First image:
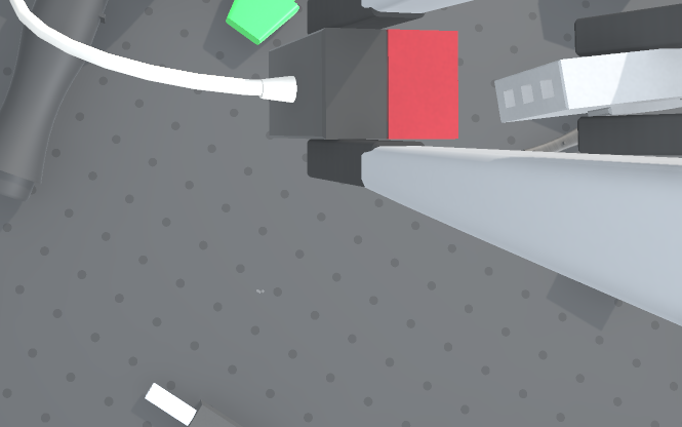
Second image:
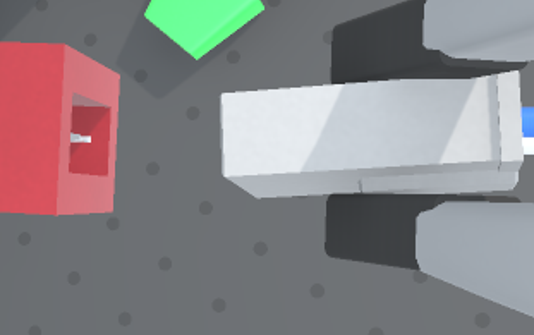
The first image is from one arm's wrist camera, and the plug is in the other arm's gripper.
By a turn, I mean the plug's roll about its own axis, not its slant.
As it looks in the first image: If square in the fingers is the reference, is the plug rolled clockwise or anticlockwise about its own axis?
Anticlockwise
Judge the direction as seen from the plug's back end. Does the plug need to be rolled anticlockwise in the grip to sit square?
Yes
